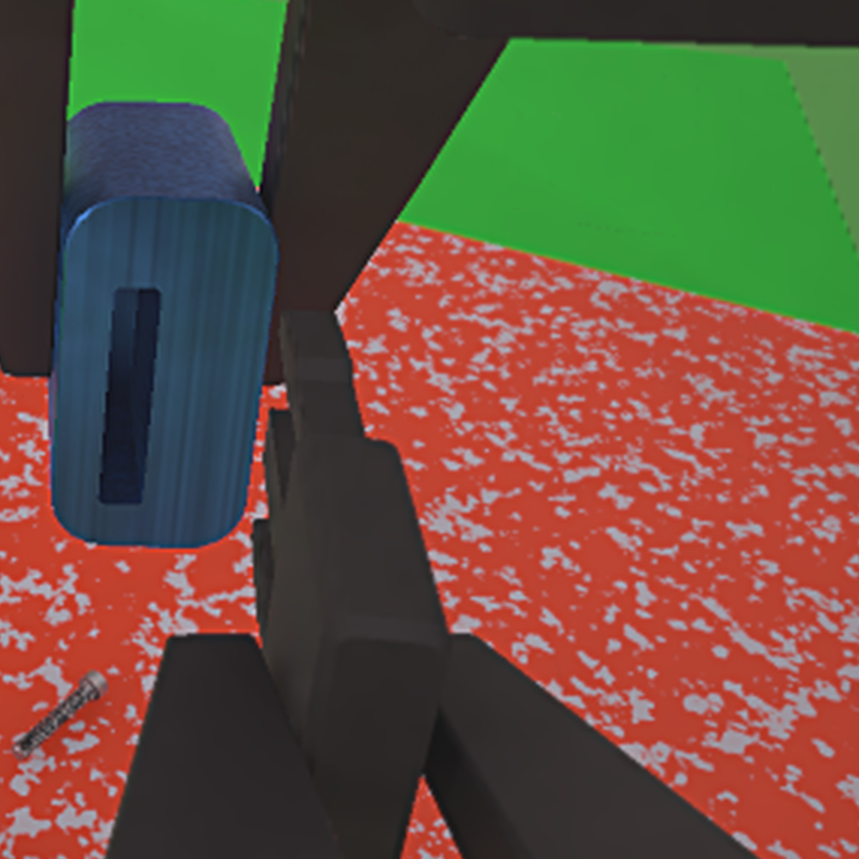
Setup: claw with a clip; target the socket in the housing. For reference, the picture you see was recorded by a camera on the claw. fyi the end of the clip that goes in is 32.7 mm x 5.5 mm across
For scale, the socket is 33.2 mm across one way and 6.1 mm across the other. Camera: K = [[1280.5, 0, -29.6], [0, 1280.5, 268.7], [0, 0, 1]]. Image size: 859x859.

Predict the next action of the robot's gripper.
Swing the clip's tail end 6° right, pivoting on its leading end. Move the clip 17.5 mm left and 10.2 mm farther from the camera. Then guide it straight in.

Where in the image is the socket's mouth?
(128, 400)

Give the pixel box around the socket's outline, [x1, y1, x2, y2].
[97, 286, 162, 505]

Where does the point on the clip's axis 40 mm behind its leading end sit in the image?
(336, 725)

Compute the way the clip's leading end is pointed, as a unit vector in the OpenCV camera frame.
[0.13, -0.46, 0.88]

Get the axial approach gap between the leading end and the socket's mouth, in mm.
29.7 mm

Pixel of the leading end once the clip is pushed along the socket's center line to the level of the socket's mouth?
(247, 304)

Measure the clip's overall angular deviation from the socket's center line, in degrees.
6°
